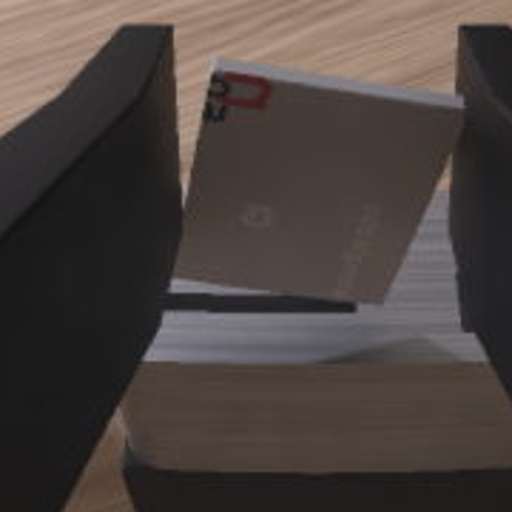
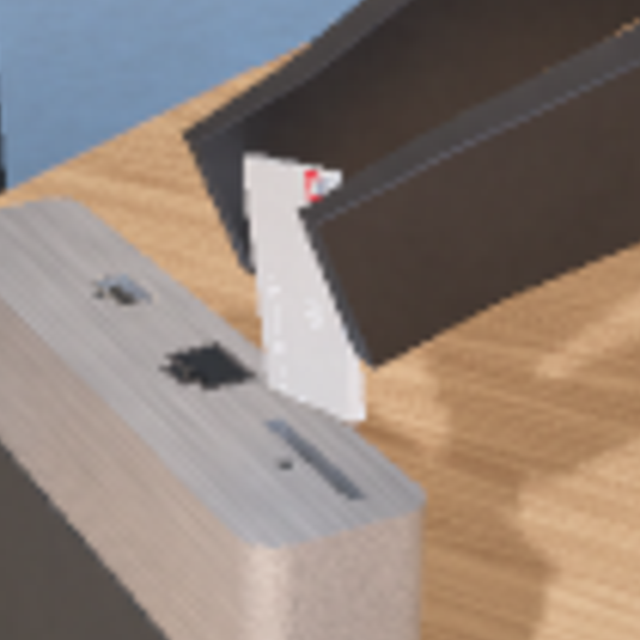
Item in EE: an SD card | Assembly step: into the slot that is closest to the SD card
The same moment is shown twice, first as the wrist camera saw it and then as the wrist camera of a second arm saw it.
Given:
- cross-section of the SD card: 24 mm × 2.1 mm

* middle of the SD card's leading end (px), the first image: [277, 286]
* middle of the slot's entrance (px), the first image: [252, 303]
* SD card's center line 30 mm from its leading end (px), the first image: [338, 99]
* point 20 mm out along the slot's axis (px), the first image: [244, 191]
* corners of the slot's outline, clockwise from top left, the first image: [150, 292], [356, 294], [357, 313], [148, 310]
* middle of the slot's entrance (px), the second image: [314, 458]
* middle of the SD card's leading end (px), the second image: [315, 403]
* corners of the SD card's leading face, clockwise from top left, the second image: [268, 387], [282, 384], [365, 420], [351, 424]
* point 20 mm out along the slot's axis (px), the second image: [311, 319]
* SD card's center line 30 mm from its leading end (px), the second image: [290, 179]
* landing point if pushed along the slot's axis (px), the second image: [315, 444]
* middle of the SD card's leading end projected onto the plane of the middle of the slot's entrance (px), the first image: [279, 317]
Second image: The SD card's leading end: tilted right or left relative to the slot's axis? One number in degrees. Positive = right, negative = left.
5
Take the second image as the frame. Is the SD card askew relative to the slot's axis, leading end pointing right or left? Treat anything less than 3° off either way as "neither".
right
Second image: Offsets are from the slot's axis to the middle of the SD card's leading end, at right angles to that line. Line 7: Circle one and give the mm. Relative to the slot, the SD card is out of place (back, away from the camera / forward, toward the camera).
Back, away from the camera, 3.7 mm
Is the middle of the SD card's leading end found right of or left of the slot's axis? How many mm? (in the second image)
right, 0.3 mm
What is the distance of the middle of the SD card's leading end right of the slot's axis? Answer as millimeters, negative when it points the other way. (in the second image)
0.3
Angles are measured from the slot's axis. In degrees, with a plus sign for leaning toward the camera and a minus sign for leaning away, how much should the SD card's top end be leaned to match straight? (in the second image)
+11°
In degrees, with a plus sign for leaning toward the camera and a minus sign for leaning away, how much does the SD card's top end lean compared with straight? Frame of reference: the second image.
-11°
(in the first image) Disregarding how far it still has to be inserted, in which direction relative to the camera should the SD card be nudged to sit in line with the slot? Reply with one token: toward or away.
away
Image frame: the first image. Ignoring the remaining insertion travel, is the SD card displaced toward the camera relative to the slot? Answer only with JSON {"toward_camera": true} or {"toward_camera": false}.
{"toward_camera": true}
